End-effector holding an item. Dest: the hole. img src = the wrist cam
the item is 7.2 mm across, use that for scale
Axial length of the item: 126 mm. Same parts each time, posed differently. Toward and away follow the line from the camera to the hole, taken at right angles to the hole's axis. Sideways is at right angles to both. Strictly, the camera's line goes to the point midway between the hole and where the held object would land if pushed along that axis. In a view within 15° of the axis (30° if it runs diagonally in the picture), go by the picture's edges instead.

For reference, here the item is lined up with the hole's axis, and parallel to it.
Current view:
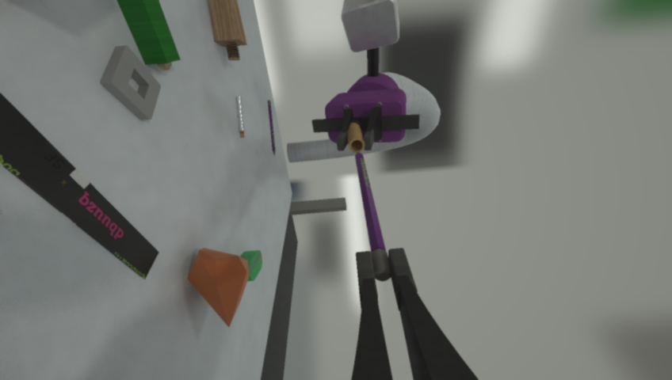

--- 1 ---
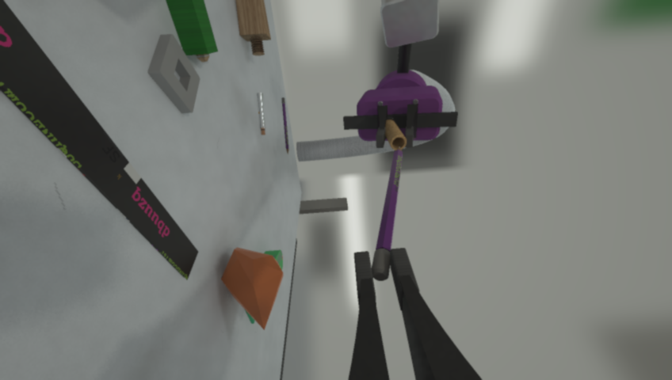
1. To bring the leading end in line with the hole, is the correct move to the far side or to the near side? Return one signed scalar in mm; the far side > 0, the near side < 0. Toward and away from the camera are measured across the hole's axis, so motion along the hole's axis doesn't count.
1.0
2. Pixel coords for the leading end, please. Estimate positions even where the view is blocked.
(399, 147)
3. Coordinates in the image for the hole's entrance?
(398, 143)
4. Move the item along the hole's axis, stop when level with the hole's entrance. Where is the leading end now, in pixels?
(396, 142)
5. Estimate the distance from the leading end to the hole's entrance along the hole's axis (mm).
9.4 mm

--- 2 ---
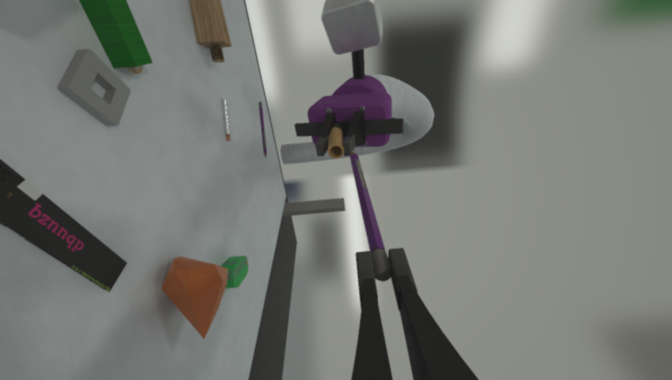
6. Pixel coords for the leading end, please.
(352, 151)
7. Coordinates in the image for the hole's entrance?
(335, 151)
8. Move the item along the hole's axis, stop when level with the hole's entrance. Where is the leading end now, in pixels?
(352, 150)
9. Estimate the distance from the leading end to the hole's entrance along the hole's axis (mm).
2.0 mm

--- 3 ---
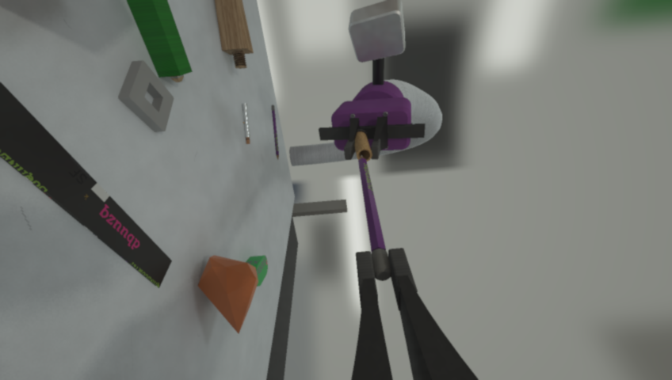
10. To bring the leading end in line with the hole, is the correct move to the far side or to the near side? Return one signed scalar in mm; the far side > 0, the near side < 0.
4.8
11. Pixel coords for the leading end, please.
(361, 156)
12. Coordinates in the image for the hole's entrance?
(364, 155)
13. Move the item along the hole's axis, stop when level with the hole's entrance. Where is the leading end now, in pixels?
(360, 151)
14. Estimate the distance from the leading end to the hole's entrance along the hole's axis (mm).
10.4 mm

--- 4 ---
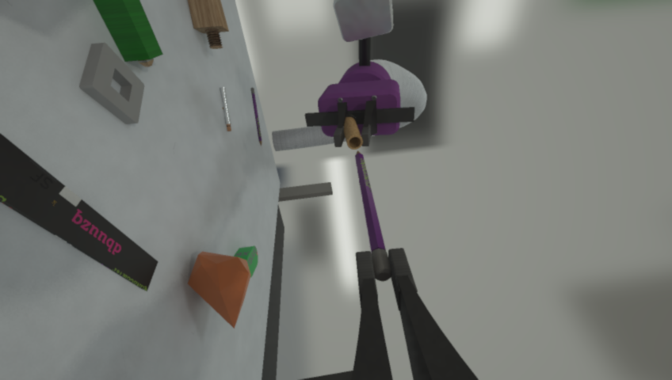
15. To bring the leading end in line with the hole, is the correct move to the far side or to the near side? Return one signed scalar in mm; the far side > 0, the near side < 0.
-2.9
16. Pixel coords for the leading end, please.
(357, 150)
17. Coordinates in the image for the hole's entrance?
(354, 142)
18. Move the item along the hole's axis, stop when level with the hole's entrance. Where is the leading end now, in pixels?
(356, 145)
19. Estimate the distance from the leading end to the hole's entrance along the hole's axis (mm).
10.0 mm

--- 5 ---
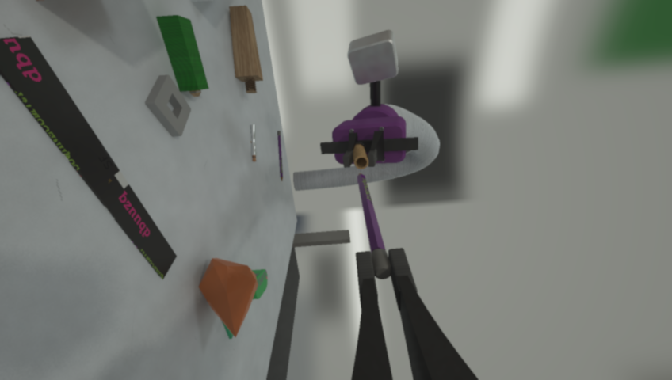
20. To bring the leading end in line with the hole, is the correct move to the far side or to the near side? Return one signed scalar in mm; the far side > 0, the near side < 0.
-0.8
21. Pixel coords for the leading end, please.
(359, 173)
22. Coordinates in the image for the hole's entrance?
(361, 162)
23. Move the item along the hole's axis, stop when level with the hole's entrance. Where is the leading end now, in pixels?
(358, 164)
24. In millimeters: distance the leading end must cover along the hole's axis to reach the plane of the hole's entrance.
Hard to tell from this far: probably 16 to 40 mm. A closer look would help.

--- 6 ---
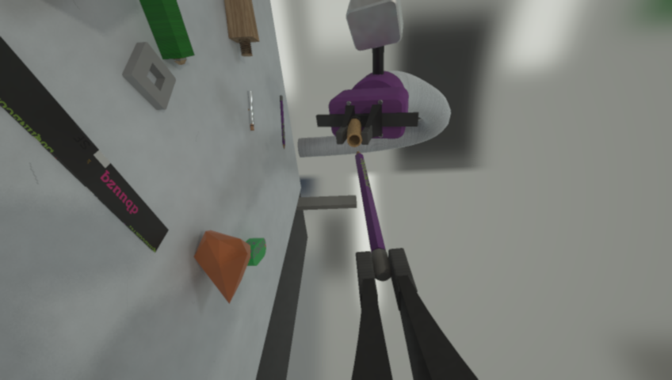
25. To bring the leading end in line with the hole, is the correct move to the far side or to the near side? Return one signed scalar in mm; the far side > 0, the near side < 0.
0.1
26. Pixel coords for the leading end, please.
(357, 150)
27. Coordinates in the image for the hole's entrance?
(354, 140)
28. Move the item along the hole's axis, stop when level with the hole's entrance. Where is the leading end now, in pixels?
(357, 140)
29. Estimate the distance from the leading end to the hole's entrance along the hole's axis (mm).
23.9 mm

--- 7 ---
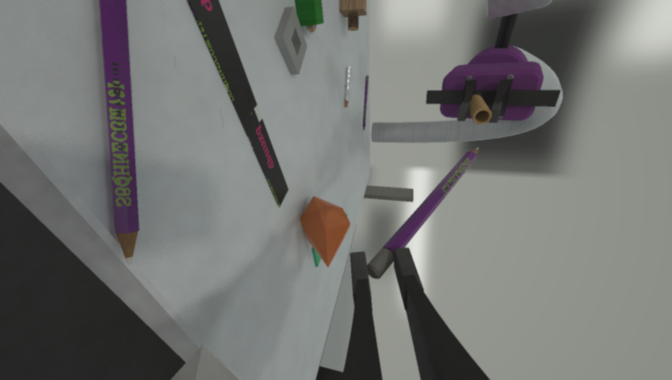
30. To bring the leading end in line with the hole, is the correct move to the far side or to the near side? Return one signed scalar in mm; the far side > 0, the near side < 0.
-0.5
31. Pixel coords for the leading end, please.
(477, 148)
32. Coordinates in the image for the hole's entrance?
(482, 116)
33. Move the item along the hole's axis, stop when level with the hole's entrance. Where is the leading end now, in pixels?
(468, 123)
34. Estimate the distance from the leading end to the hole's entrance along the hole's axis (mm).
49.8 mm
